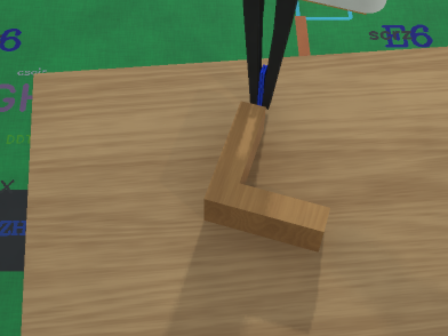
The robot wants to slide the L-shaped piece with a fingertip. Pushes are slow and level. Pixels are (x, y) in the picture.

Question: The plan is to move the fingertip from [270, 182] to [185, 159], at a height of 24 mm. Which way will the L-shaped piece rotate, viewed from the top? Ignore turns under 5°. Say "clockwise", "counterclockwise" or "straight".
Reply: straight
